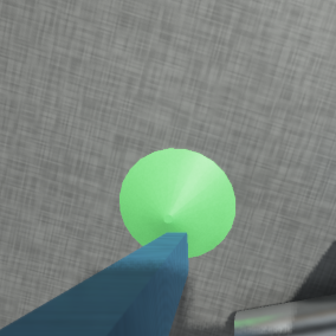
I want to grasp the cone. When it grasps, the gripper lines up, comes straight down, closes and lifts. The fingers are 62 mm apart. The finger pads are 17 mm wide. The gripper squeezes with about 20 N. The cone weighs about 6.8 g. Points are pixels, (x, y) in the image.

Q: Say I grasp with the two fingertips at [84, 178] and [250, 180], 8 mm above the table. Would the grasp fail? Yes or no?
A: Yes
